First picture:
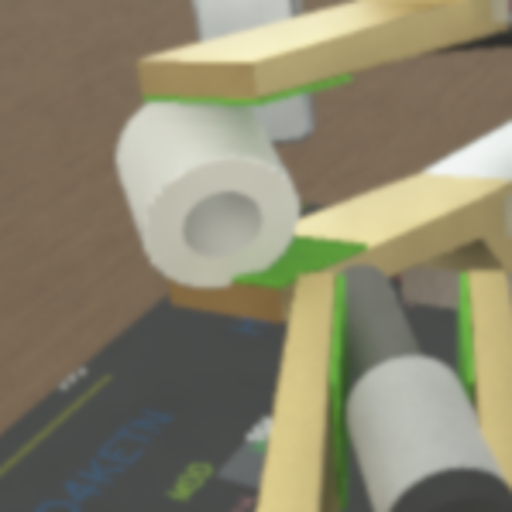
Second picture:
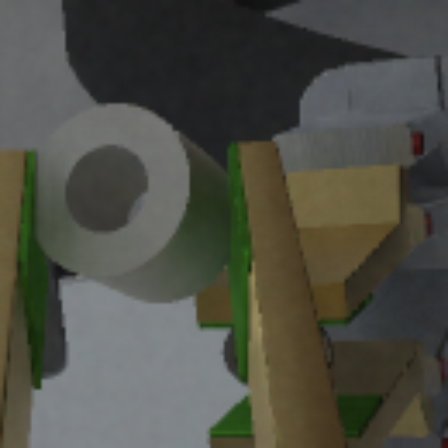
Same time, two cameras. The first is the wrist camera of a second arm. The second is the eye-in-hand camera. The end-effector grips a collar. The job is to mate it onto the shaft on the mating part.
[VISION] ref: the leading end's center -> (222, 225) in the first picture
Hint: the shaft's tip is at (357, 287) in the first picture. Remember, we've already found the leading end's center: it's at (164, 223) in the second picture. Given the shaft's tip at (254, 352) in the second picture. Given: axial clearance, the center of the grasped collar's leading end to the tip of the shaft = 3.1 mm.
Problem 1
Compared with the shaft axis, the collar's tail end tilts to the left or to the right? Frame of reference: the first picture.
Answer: left
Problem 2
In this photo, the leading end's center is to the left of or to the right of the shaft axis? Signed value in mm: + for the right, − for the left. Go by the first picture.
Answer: -15.3
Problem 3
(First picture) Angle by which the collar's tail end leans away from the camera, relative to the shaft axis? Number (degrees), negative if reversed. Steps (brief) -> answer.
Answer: Leading end at (222, 225)
10 mm back along its center line: (206, 186)
If it were straight, that would be at (216, 196)
The difference has a component of 13.7 px nearer to the camera
At about 6.36 px/mm, that's 13.7 / 6.36 = 2.2 mm
Its tail end leans asin(2.2 / 10) = 13° that way, so its leading end points further from the camera
So: -13
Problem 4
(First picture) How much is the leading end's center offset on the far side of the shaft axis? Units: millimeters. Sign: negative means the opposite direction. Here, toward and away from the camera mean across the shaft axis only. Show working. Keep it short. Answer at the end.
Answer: Leading end at (222, 225), shaft at (357, 287)
Gap along the axis ≈ 3.1 mm
Pushed straight on, it lands at (224, 234)
Its miss has a component of 89.1 px nearer to the camera
Scale that way ≈ 6.38 px/mm
Offset = 89.1 / 6.38 = 14.0 mm
So: -14.0
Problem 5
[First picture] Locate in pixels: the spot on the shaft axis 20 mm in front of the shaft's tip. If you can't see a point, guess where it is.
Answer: (334, 228)
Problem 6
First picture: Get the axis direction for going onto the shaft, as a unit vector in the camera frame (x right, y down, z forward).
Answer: [0.20, 0.42, -0.89]
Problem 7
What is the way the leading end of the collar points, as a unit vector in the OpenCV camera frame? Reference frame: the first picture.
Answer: [0.34, 0.56, -0.75]
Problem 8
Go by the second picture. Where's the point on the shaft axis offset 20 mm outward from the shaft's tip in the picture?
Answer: (235, 351)
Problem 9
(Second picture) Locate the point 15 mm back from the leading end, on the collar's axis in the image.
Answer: (120, 197)
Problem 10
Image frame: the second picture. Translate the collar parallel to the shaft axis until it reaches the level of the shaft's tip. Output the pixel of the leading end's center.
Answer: (168, 225)
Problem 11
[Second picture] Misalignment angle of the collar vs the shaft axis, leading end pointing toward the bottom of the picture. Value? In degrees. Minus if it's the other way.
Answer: 7
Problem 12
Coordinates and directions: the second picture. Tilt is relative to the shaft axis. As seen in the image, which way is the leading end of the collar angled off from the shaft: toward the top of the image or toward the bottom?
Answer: bottom
